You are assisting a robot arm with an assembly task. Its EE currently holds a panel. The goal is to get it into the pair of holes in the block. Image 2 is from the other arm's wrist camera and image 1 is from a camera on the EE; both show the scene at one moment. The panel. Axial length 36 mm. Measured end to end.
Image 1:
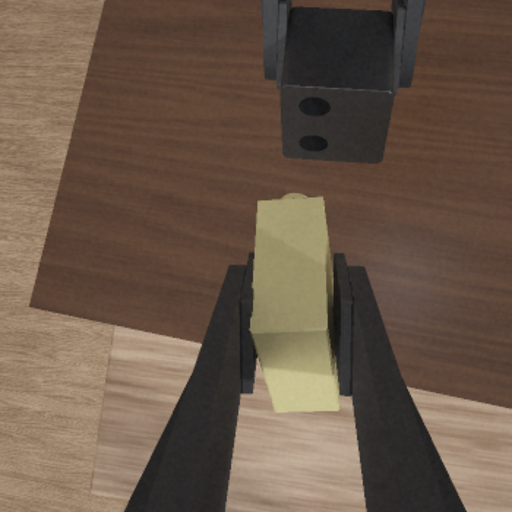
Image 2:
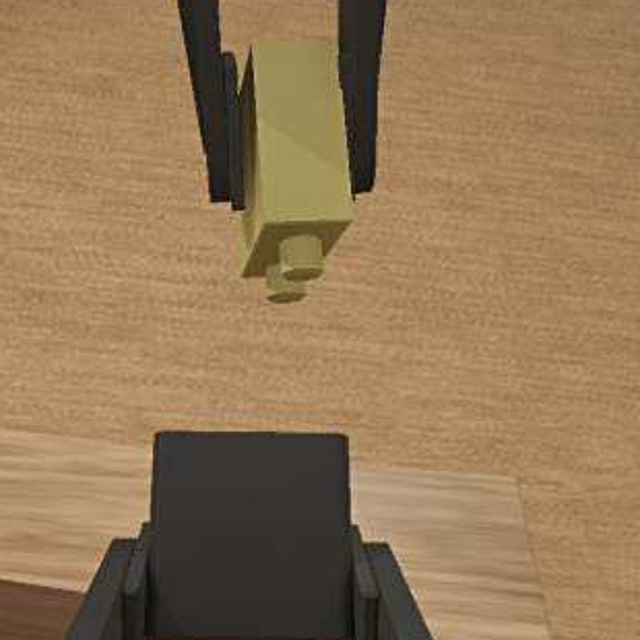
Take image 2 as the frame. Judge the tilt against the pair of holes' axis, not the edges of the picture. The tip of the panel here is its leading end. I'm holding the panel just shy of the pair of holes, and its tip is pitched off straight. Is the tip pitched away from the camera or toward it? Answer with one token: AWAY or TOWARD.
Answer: AWAY
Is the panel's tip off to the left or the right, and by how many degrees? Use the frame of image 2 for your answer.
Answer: The right, 4°
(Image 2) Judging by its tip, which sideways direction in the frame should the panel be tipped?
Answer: Left
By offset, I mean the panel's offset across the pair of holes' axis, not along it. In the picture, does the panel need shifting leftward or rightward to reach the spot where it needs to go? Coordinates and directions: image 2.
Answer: It needs shifting leftward.
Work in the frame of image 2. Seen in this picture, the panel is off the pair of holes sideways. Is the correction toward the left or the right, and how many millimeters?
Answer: Toward the left, 2 mm
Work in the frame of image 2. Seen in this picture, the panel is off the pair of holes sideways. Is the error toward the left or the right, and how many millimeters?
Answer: Toward the right, 2 mm
